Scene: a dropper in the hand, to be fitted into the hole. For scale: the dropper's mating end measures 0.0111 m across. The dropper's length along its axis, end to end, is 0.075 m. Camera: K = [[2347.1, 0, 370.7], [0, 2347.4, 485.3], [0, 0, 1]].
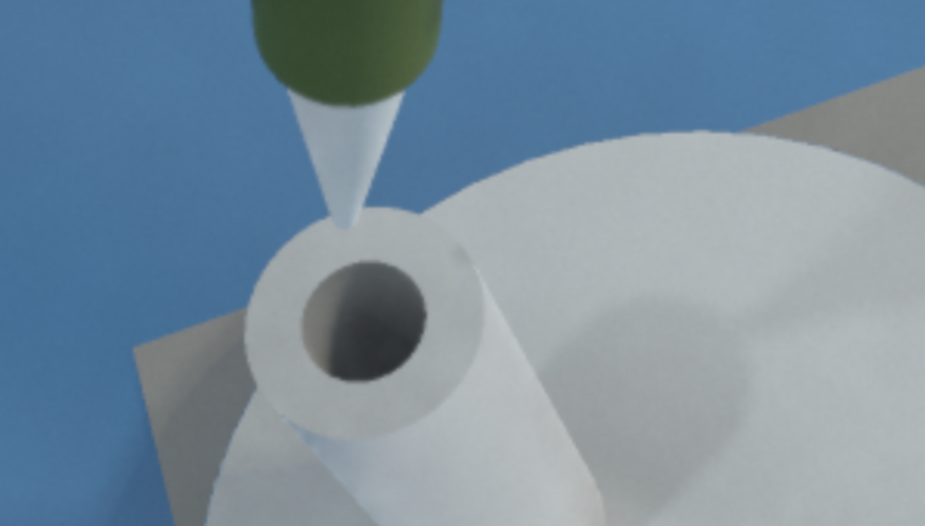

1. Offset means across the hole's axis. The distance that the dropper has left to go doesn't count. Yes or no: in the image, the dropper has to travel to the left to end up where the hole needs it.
Yes
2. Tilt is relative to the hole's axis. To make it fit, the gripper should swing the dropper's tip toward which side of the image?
Right
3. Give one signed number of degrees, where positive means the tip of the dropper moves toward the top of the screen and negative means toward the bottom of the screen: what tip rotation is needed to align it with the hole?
-2
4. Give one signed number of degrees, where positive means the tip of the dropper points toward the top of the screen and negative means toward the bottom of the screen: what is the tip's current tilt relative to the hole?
2
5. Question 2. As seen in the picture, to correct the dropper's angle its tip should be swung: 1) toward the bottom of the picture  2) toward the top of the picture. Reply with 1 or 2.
1
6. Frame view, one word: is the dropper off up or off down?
up
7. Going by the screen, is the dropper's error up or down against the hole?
The error is up on the screen.
